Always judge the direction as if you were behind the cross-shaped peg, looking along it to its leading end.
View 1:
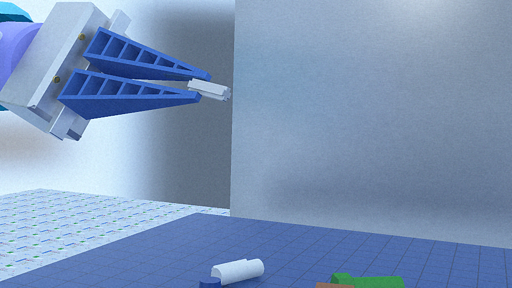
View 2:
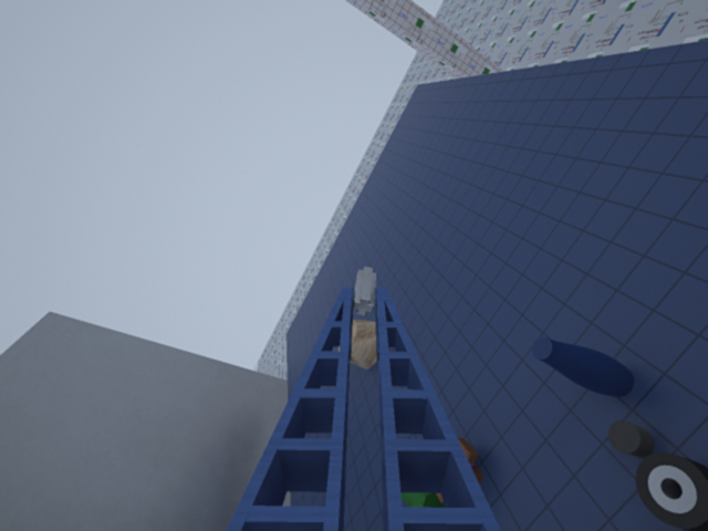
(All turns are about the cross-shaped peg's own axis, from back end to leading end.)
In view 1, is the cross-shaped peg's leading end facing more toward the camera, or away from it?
Toward
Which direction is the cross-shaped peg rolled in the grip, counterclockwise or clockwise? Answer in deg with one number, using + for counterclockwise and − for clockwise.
-13
